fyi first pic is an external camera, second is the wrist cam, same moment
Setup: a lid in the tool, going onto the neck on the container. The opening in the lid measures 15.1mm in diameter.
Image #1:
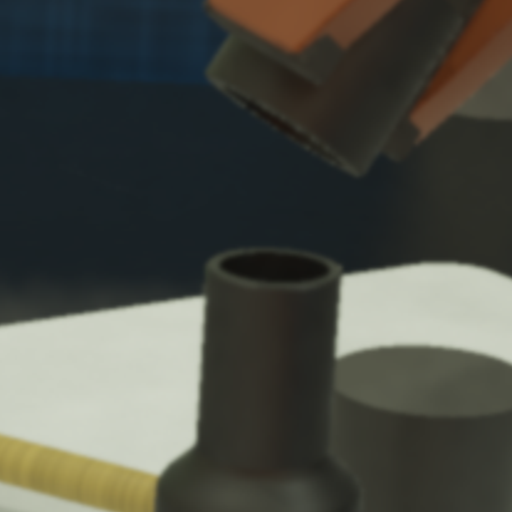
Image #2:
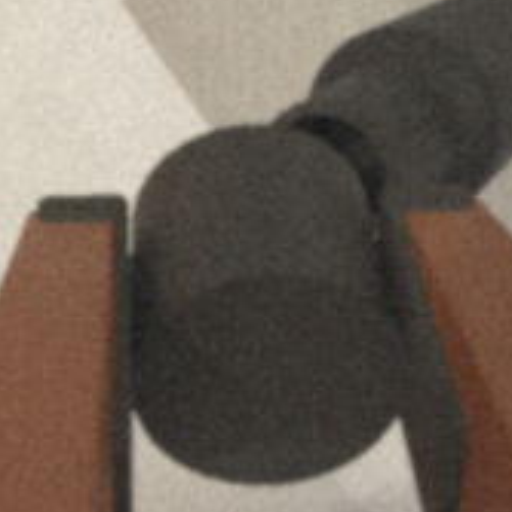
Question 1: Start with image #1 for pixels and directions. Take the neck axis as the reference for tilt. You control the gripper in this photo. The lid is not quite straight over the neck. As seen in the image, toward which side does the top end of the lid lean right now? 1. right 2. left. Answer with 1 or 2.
1
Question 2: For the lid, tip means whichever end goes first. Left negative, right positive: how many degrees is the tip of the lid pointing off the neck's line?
-29°
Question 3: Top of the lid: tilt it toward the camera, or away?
Toward
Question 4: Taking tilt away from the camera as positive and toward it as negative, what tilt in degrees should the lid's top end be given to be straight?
-17°
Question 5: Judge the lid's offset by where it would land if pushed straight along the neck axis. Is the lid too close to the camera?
Yes.
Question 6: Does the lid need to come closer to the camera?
No.
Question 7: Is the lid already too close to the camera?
Yes
